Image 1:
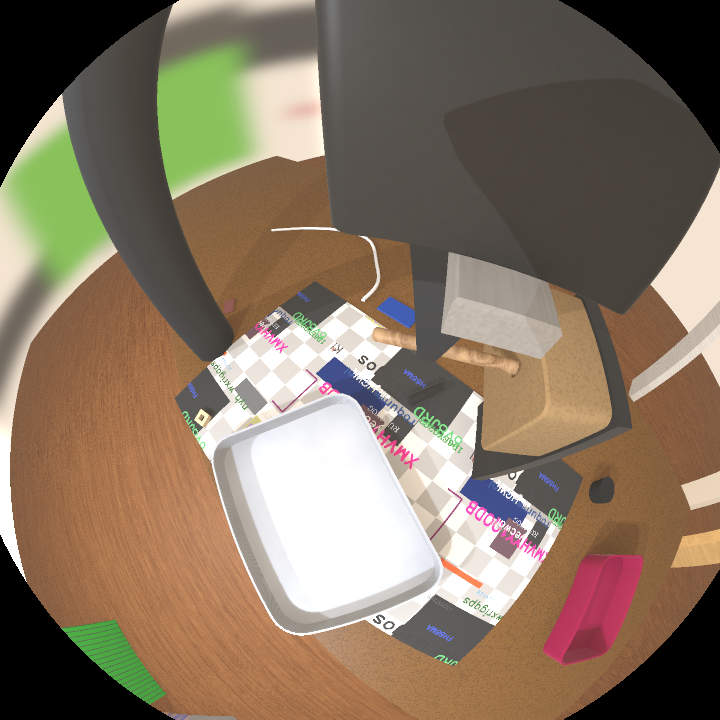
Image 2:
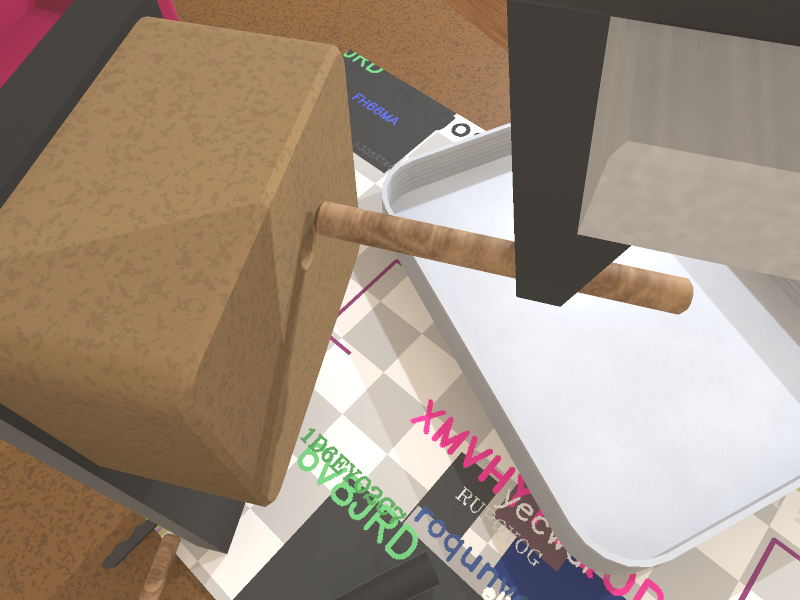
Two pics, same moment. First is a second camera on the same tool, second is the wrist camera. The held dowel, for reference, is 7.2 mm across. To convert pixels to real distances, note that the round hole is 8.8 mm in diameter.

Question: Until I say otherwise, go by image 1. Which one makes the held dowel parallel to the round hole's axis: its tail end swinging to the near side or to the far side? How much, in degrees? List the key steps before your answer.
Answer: If it were straight, the held dowel would be seen about 64° from end-on
It's seen about 65° from end-on
Its tail end leans 65 - 64 = 1° to the far side, so its leading end points to the near side
Answer: Near side, 1°
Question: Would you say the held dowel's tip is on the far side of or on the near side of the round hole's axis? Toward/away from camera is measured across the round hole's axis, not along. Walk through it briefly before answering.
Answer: Image 1: leading end at (517, 368), round hole at (513, 369)
Image 2: leading end at (317, 217), round hole at (309, 247)
Let g be the gap along the axis, d the offset away from image 1's camera, and s the offset downward in image 1
s ≈ -0.9 mm
In image 1 it looks -1.7 mm out along the axis: 0.9 g + 0.43 d = -1.7
In image 2 it looks -6.5 mm across the axis (down is positive): 0.93 d - 0.37 s = -6.5
Solving: g = 1.6 mm, d = -7.3 mm
Answer: Near side
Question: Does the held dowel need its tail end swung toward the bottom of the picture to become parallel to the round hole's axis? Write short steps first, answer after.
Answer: Leading end at (517, 368)
50 mm back along its center line: (423, 344)
If it were straight, that would be at (423, 347)
The difference has a component of 3.1 px toward the top of the picture
At about 2.1 px/mm, that's 3.1 / 2.1 = 1.5 mm
Its tail end leans asin(1.5 / 50) = 2° that way, so its leading end points toward the bottom of the picture
Answer: Yes
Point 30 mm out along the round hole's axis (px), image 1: (462, 357)
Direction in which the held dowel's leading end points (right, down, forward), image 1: [0.97, 0.23, -0.13]
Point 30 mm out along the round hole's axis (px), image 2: (446, 274)
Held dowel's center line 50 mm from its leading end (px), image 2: (558, 269)
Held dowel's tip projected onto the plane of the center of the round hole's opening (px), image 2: (310, 215)
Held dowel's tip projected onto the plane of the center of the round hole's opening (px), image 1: (519, 368)
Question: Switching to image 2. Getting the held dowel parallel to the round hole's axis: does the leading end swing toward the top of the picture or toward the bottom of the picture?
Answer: Down
